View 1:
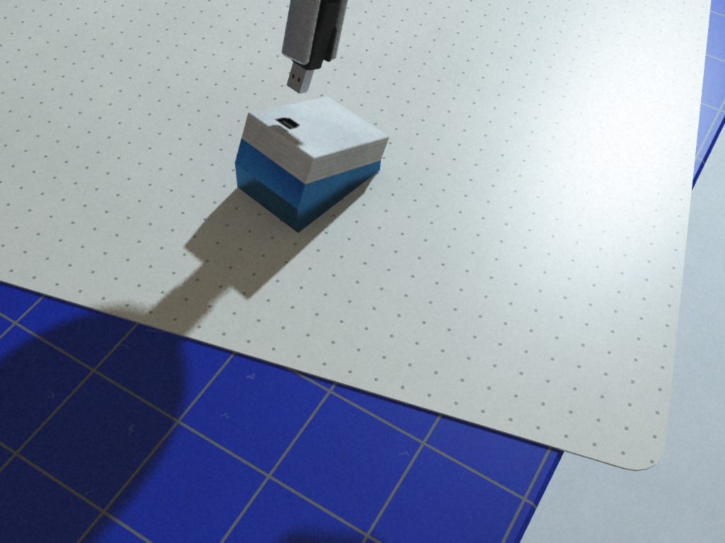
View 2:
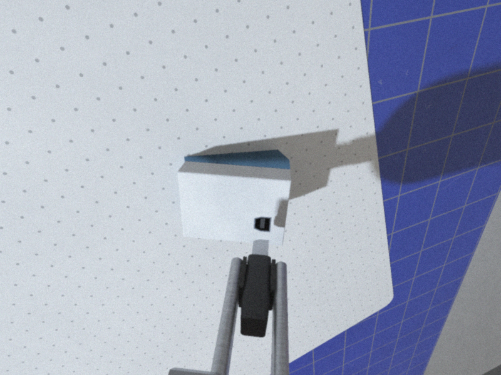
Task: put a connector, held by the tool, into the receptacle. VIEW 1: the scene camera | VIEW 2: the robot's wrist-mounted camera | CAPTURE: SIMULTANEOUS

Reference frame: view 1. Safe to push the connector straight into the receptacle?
Yes. It's lined up and straight, so slide it straight in.
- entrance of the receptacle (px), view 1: (288, 122)
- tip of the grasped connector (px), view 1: (298, 88)
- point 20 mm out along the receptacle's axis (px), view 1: (300, 83)
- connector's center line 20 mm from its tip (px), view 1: (310, 47)
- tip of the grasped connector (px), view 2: (260, 245)
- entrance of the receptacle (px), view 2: (262, 224)
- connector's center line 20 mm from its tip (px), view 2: (257, 277)
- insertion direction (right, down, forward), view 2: [0.08, -0.47, 0.88]
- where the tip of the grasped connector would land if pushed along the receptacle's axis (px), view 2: (262, 224)
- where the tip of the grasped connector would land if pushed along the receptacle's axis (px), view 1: (288, 122)
